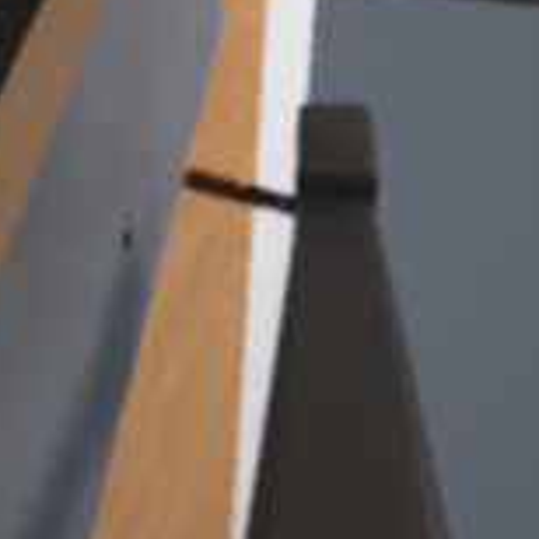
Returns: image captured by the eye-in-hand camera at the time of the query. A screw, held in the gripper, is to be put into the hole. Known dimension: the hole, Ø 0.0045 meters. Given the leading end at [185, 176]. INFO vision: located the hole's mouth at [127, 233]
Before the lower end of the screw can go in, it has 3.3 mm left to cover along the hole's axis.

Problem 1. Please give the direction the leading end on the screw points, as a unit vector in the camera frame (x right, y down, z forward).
[-0.96, -0.25, 0.13]
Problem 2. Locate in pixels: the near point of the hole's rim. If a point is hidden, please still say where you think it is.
[122, 234]
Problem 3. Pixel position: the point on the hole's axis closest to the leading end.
[158, 237]
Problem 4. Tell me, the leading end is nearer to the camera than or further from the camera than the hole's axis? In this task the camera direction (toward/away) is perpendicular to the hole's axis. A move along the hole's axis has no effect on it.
Further
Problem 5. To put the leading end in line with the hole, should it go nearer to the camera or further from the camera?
Nearer
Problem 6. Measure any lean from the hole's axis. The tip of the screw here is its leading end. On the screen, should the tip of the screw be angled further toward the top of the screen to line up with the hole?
No
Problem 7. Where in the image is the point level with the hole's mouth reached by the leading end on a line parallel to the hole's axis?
[157, 173]
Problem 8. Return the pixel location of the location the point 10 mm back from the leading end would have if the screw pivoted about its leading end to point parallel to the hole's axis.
[272, 185]
